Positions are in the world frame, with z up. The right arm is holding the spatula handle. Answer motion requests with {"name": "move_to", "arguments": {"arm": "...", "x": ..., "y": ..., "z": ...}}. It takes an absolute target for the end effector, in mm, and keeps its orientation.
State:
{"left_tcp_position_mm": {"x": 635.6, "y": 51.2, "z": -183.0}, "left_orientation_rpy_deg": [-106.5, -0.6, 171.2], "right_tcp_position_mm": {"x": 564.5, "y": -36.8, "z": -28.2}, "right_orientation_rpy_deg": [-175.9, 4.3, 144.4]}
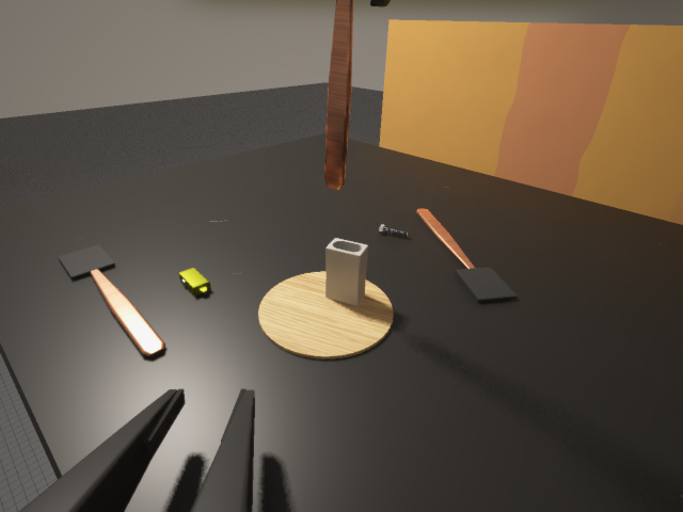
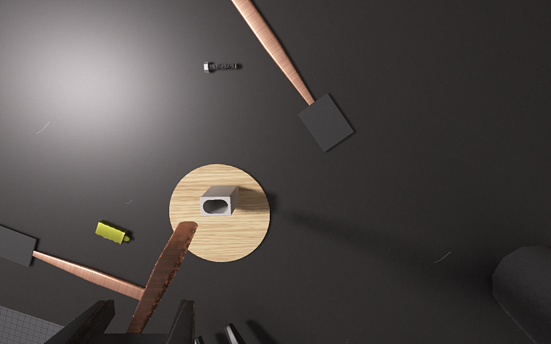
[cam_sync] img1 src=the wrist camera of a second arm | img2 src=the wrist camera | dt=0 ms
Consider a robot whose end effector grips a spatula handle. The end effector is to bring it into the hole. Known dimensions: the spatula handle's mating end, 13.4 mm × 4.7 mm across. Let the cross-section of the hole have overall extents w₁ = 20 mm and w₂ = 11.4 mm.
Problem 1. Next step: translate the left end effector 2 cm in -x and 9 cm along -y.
{"name": "move_to", "arguments": {"arm": "left", "x": 615.6, "y": -38.8, "z": -183.0}}
